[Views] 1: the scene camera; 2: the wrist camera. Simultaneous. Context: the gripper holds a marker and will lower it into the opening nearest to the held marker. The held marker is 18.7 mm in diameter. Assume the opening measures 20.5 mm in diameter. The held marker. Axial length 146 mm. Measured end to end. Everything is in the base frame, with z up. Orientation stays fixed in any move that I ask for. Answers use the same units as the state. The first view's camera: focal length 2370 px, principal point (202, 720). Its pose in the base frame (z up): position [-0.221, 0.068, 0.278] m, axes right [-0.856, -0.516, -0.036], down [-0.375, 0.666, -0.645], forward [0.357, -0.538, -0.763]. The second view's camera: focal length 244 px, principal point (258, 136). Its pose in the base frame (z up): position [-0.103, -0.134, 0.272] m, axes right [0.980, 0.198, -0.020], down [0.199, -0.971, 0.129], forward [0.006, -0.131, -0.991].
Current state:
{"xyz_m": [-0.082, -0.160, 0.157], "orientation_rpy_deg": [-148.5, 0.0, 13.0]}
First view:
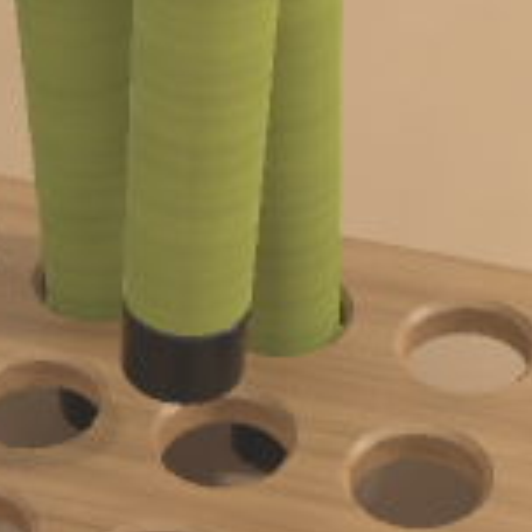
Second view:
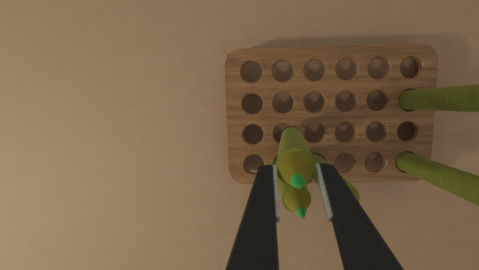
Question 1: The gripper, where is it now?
[-0.082, -0.160, 0.157]
